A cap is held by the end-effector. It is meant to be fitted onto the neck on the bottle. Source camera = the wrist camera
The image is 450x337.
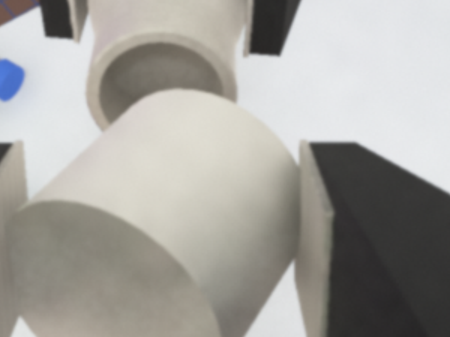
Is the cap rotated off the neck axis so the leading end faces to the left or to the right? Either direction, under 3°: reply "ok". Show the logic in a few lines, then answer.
Leading end at (208, 186)
20 mm back along its center line: (120, 291)
If it were straight, that would be at (209, 311)
The difference has a component of 89.9 px to the left
At about 9.89 px/mm, that's 89.9 / 9.89 = 9.1 mm
Its back end leans asin(9.1 / 20) = 27° that way, so its leading end points to the right
Final answer: right
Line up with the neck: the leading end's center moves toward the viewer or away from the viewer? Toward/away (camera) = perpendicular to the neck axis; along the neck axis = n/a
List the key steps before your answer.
Leading end at (208, 186), neck at (161, 97)
Gap along the axis ≈ 15.4 mm
Pushed straight on, it lands at (207, 113)
Its miss has a component of 14.7 px away from the viewer
Scale that way ≈ 6.35 px/mm
Offset = 14.7 / 6.35 = 2.3 mm
Final answer: toward
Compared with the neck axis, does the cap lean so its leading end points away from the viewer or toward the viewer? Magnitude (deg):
away, 1°
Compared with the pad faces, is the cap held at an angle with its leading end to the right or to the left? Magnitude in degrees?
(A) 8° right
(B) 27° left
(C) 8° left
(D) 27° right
D
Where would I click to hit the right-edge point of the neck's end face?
(234, 100)
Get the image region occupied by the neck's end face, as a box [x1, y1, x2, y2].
[88, 32, 234, 156]
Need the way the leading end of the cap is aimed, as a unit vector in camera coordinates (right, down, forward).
[0.46, -0.53, 0.71]
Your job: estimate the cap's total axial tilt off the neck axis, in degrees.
27°
